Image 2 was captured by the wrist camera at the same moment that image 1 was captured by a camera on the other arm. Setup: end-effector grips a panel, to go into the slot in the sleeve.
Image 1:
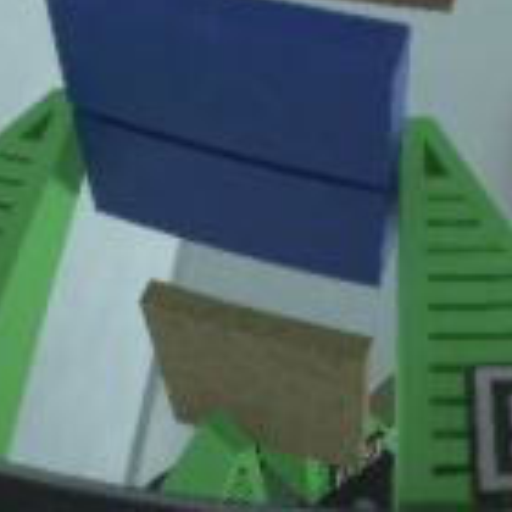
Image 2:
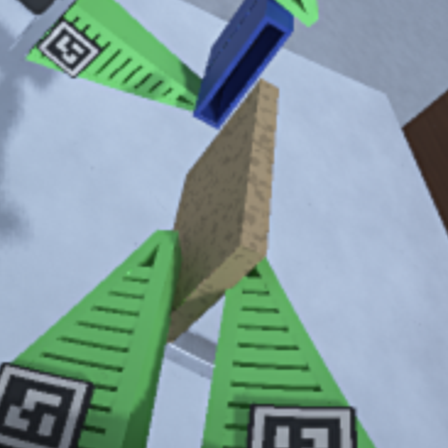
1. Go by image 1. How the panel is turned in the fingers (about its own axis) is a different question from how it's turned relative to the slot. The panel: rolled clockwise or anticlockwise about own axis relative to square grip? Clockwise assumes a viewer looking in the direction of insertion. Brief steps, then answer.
Across its leading end, its midline runs from (144, 288) to (368, 348)
Square in the fingers, that would run from (182, 250) to (335, 394)
So it's rolled about 31° clockwise
Answer: clockwise
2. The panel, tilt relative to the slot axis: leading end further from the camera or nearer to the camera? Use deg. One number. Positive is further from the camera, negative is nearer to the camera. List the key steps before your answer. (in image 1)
Leading end at (253, 321)
50 mm back along its center line: (268, 427)
If it were straight, that would be at (267, 427)
The difference has a component of 0.1 px further from the camera
At about 3.9 px/mm, that's 0.1 / 3.9 = 0.0 mm
Its tail end leans asin(0.0 / 50) = 0° that way
Answer: 0
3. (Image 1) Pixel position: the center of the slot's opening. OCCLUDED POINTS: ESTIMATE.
(242, 229)
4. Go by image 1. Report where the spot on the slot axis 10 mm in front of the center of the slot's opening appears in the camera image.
(246, 263)
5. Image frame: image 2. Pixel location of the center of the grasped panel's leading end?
(229, 133)
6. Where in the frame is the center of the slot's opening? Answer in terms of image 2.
(240, 76)
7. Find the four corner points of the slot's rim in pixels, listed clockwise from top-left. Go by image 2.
(267, 22), (285, 32), (216, 124), (199, 115)
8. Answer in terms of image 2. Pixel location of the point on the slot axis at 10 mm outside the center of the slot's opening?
(237, 94)
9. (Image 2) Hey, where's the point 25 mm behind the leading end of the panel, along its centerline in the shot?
(219, 196)
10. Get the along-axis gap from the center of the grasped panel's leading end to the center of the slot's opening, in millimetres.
29.4
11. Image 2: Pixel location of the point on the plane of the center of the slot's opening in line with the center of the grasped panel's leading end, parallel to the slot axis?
(240, 76)
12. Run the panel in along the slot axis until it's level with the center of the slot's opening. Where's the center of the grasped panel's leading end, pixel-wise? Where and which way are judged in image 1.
(242, 229)
